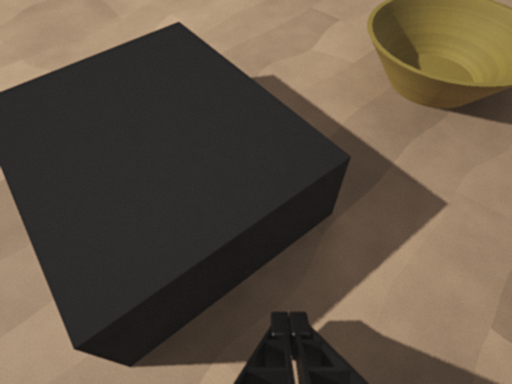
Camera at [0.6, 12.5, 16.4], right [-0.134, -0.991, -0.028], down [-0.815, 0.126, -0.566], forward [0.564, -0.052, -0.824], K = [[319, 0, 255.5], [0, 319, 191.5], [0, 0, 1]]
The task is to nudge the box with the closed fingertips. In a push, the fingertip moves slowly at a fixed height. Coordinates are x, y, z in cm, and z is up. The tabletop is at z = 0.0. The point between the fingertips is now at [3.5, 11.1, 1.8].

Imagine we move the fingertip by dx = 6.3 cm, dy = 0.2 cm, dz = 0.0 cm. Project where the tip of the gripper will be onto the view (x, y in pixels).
[262, 203]

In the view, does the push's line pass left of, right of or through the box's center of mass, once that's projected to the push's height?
Right of it

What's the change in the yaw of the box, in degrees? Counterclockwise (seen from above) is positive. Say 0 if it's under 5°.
12

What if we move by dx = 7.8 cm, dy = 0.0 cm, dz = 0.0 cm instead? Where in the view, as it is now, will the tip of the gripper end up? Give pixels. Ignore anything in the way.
[262, 180]

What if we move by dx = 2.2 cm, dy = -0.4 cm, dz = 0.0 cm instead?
[288, 274]

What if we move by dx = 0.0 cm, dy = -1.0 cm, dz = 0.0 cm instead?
[312, 320]

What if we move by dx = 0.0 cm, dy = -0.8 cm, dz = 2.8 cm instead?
[313, 303]
